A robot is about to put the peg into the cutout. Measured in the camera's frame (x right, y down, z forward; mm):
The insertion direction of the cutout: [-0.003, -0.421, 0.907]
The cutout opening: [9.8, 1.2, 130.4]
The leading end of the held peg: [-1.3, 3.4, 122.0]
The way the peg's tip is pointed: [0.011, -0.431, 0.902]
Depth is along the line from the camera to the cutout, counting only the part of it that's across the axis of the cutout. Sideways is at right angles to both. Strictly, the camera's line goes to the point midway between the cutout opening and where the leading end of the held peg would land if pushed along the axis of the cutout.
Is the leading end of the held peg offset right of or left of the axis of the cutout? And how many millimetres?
left, 11.0 mm
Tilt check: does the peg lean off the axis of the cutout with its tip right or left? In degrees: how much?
right, 1°
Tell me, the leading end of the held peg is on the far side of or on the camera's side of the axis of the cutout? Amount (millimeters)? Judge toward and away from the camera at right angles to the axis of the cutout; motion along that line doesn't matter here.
camera's side, 2.4 mm
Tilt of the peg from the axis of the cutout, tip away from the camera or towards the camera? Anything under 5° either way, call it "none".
none
